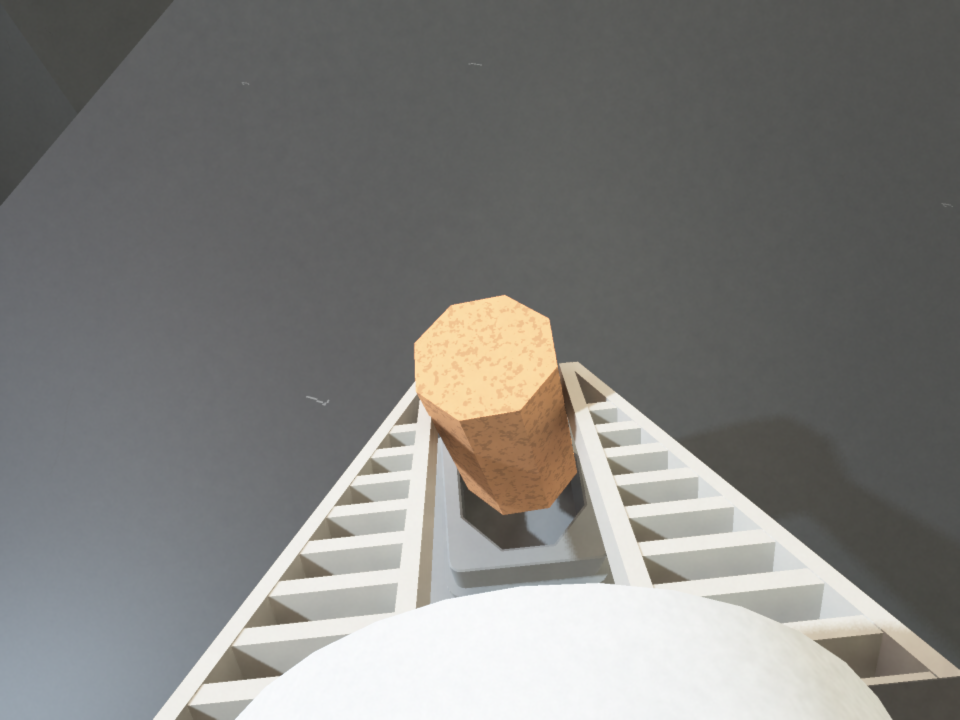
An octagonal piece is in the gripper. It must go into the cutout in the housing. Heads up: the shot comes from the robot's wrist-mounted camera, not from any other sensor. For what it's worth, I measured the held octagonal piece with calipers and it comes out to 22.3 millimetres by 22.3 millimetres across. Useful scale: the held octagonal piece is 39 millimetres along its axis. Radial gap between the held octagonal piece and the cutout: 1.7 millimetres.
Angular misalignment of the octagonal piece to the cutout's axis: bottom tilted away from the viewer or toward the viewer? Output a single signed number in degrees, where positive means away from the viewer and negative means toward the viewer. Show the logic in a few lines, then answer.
Bottom at [519, 460]
30 mm back along its center line: [493, 385]
If it were straight, that would be at [521, 395]
The difference has a component of 10.0 px away from the viewer
At about 5.3 px/mm, that's 10.0 / 5.3 = 1.9 mm
Its top leans asin(1.9 / 30) = 4° that way, so its bottom points toward the viewer
Final answer: -4

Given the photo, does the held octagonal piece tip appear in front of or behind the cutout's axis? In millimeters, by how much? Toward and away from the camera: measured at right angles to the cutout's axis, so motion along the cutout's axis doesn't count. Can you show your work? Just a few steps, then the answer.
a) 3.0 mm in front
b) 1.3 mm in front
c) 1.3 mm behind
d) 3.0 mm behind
Bottom at [519, 460], cutout at [520, 485]
Gap along the axis ≈ 7.1 mm
Pushed straight in, it lands at [519, 472]
Its miss has a component of 13.6 px away from the viewer
Scale that way ≈ 4.46 px/mm
Offset = 13.6 / 4.46 = 3.0 mm
Final answer: d

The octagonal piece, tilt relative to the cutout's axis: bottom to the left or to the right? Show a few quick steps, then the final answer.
Bottom at [519, 460]
30 mm back along its center line: [493, 385]
If it were straight, that would be at [521, 395]
The difference has a component of 28.6 px to the left
At about 5.94 px/mm, that's 28.6 / 5.94 = 4.8 mm
Its top leans asin(4.8 / 30) = 9° that way, so its bottom points to the right
Final answer: Right

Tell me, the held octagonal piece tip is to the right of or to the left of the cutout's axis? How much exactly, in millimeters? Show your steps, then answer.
Bottom at [519, 460], cutout at [520, 485]
Gap along the axis ≈ 7.1 mm
Pushed straight in, it lands at [519, 472]
Its miss has a component of 1.9 px to the left
Scale that way ≈ 4.67 px/mm
Offset = 1.9 / 4.67 = 0.4 mm
Final answer: Left, 0.4 mm
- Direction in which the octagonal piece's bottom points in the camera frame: [0.20, 0.55, 0.81]
